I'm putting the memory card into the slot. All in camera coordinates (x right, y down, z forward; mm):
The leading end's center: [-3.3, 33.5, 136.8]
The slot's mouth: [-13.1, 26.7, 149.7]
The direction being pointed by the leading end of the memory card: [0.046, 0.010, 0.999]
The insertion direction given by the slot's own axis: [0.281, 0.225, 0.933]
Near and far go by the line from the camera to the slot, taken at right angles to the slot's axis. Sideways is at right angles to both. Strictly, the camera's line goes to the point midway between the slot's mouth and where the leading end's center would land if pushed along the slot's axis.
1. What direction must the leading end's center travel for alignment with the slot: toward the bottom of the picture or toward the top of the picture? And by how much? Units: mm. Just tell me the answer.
8.6 mm up
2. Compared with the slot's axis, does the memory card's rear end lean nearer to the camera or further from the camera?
nearer
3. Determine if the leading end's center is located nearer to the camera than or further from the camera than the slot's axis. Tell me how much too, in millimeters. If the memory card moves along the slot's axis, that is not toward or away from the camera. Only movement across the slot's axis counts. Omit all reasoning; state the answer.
13.3 mm nearer
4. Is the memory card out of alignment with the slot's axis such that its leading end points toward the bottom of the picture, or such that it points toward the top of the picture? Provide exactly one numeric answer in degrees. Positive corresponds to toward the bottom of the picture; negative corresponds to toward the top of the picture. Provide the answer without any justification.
-12
